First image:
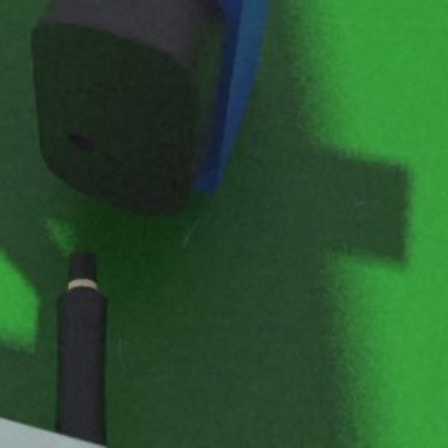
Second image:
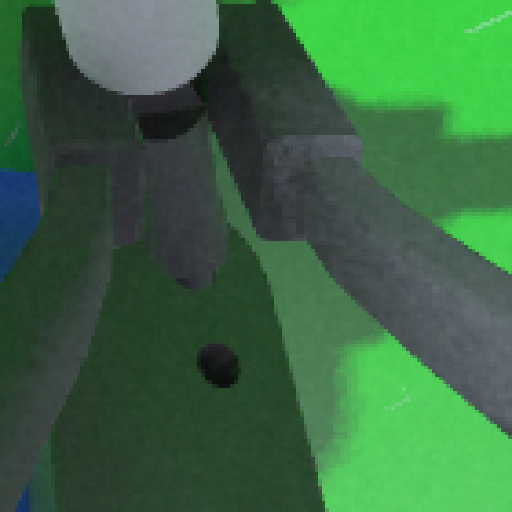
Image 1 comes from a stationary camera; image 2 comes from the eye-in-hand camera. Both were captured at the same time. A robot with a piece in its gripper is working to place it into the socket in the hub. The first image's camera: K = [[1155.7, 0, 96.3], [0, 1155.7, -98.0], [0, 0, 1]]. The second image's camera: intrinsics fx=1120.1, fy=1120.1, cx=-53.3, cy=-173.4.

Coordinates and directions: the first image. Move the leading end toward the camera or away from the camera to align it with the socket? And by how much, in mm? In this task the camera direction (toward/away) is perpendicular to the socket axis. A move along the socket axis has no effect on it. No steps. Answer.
toward, 0.5 mm

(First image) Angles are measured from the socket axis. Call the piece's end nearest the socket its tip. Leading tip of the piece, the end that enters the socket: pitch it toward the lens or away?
Toward the lens

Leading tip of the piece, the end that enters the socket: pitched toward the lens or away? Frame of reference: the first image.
Away

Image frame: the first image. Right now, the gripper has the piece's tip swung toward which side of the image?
Left

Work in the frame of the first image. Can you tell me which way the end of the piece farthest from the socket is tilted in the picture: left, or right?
Right

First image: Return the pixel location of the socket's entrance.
(81, 142)

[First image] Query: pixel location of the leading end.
(82, 257)

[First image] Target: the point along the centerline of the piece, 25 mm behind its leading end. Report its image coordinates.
(80, 417)

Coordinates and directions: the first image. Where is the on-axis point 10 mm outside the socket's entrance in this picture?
(59, 192)

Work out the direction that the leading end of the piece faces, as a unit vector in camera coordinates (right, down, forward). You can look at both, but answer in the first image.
[0.01, -0.75, 0.67]

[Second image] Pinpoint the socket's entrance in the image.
(218, 364)

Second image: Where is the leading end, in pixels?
(194, 268)

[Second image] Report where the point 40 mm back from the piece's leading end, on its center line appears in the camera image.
(145, 43)

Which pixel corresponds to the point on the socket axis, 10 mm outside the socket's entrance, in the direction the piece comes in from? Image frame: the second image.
(245, 325)

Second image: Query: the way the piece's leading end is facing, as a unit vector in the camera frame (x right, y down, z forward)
[0.24, 0.69, 0.68]

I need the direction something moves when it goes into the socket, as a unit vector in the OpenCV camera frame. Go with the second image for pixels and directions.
[-0.12, 0.73, 0.67]

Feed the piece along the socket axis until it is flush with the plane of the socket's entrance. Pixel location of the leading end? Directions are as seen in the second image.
(150, 345)

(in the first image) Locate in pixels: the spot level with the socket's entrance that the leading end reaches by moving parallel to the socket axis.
(121, 162)

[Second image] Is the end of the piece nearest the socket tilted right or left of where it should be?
right

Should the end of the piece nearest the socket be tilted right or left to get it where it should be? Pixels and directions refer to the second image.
left
